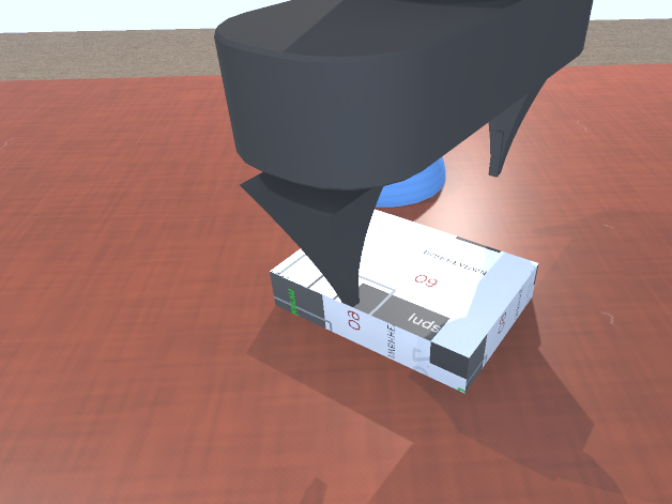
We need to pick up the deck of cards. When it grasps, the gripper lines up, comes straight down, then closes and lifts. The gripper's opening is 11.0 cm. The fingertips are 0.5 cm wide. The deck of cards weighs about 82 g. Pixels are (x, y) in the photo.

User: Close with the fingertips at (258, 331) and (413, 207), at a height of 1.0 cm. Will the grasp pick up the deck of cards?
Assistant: Yes.
